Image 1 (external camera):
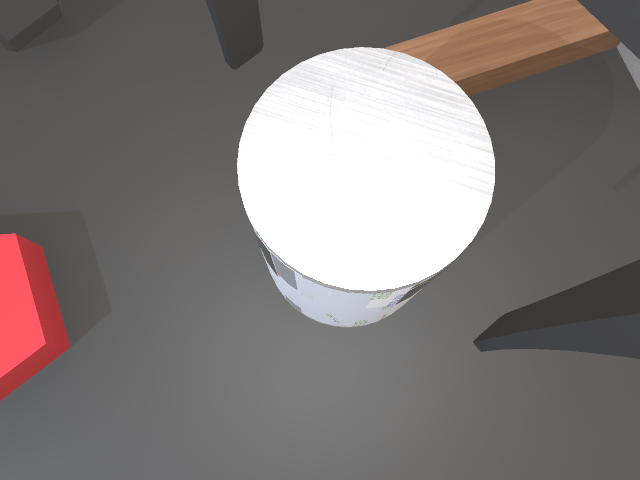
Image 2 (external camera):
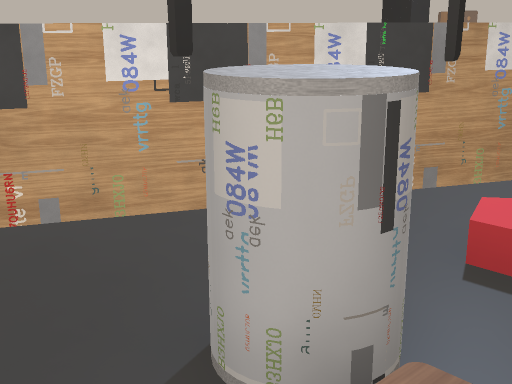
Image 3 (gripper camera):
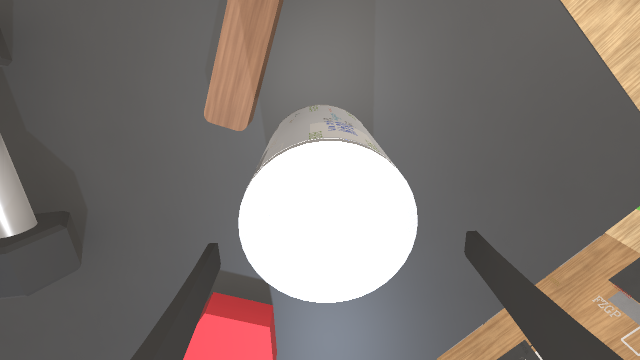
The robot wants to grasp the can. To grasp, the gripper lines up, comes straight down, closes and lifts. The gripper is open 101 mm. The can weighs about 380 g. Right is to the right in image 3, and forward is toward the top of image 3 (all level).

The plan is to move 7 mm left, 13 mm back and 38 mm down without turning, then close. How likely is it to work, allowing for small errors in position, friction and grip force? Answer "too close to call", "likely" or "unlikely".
too close to call

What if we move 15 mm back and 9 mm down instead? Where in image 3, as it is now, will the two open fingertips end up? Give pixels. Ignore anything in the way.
(227, 273) and (452, 262)

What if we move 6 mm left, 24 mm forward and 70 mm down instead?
(235, 152) and (410, 144)
